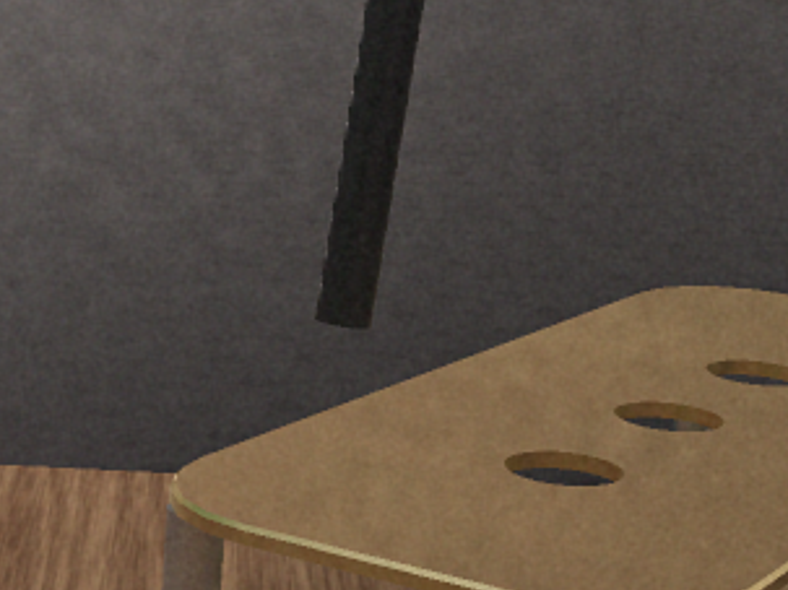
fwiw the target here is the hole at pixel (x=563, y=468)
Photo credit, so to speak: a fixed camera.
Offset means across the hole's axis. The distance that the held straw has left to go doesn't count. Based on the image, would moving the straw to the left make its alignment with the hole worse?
Yes

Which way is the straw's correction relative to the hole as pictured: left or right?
Right

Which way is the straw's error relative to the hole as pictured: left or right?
Left

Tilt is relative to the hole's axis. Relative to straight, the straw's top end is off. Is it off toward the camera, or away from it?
away

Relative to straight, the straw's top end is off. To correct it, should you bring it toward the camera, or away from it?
toward

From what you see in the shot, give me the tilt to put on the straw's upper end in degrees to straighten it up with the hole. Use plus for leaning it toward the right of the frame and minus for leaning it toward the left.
-5°

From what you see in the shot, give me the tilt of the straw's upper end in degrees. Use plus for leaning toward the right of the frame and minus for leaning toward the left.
5°

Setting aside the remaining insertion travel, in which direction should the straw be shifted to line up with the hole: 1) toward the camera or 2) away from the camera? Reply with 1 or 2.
1
